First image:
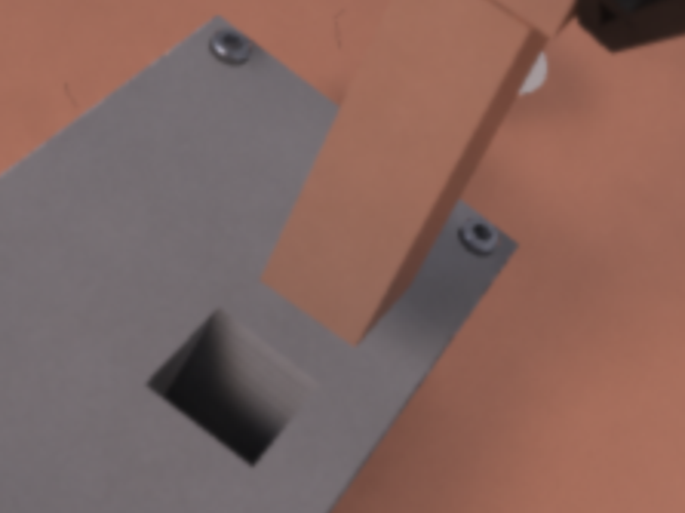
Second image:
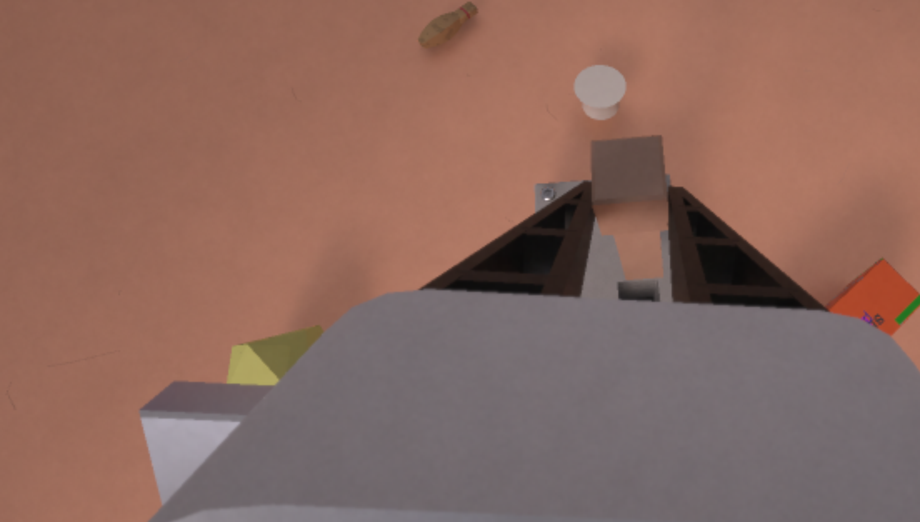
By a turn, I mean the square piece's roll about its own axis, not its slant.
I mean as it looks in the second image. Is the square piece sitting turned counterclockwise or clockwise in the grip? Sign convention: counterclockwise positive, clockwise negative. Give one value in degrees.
6
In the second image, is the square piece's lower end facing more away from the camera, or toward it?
Away
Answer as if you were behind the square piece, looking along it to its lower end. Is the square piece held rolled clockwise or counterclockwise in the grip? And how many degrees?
6° counterclockwise
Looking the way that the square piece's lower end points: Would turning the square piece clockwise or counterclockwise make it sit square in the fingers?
Clockwise
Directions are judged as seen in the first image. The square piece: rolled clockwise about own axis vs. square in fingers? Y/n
No
